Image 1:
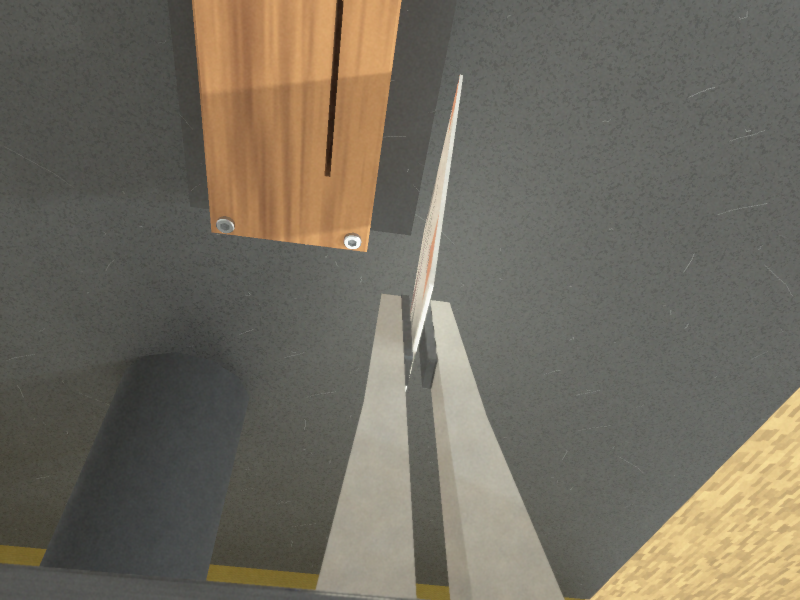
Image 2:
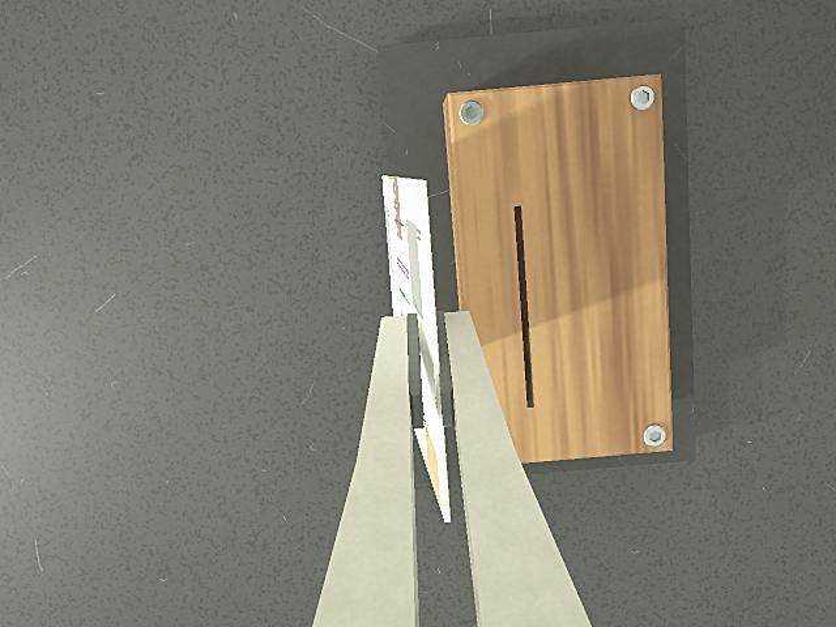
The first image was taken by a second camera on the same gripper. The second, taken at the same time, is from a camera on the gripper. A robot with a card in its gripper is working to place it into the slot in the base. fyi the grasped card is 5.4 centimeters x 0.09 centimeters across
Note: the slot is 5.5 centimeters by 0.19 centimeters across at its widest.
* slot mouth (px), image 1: [333, 97]
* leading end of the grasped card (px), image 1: [441, 159]
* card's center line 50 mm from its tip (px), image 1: [424, 266]
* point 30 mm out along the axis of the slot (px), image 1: [320, 152]
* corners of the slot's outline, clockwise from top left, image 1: [336, 1], [343, 2], [330, 175], [324, 174]
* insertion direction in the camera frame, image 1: [0.02, -0.70, 0.72]
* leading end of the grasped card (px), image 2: [392, 281]
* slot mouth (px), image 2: [524, 309]
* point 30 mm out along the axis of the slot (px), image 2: [541, 332]
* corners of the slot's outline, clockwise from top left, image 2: [514, 208], [521, 207], [534, 405], [527, 406]
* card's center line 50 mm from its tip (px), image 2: [412, 316]
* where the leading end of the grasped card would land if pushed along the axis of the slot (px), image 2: [393, 278]
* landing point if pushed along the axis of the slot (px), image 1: [441, 147]
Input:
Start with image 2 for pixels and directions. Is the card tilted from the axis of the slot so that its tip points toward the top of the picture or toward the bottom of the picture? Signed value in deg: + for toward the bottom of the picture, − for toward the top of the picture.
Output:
0
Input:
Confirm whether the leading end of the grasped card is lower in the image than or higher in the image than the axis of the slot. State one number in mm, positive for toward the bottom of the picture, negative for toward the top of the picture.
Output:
-8.4
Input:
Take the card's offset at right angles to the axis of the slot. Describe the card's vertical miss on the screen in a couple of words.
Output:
Too far up
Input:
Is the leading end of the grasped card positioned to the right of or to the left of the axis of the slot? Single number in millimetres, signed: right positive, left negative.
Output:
-35.1
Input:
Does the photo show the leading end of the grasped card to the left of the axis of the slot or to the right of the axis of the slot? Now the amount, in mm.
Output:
left, 35.1 mm
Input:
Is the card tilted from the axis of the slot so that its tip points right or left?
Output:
left
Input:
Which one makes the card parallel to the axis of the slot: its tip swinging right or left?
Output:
right
